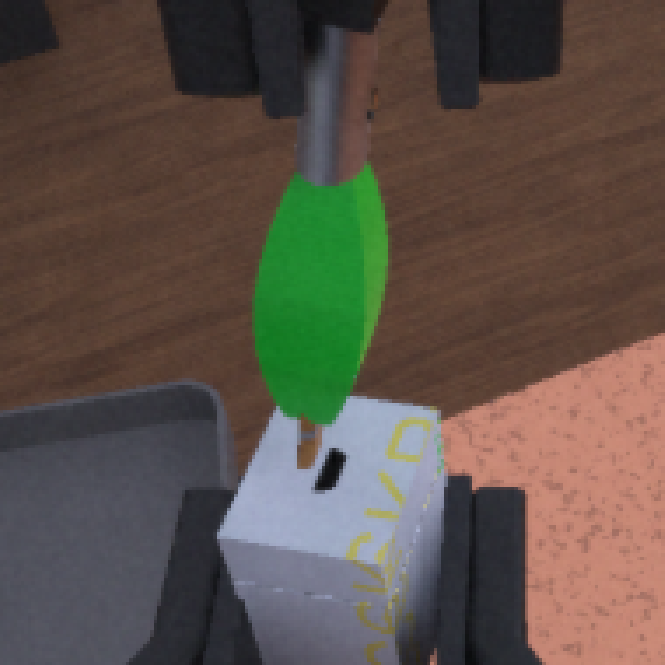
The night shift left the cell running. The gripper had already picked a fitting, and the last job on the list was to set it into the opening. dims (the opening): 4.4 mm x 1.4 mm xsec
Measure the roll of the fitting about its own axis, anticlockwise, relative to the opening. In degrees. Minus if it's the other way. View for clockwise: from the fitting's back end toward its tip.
5
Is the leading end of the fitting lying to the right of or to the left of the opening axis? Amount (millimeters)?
Left, 1.4 mm
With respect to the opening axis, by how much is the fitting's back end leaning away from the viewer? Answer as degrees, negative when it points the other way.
7
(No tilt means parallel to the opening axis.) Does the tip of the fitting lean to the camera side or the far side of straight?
It leans to the camera side, by 7°.
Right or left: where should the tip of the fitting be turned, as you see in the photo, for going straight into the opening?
right
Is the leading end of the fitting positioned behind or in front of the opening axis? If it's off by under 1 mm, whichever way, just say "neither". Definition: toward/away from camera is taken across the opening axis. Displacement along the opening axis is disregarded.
neither
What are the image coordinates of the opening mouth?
(331, 470)
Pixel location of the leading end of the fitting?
(310, 454)
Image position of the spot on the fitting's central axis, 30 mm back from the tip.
(337, 86)
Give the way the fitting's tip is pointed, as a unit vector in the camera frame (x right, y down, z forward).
[-0.16, 0.71, 0.68]
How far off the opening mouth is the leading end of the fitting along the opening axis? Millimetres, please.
1.8 mm
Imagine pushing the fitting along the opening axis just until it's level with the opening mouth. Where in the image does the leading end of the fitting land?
(313, 469)
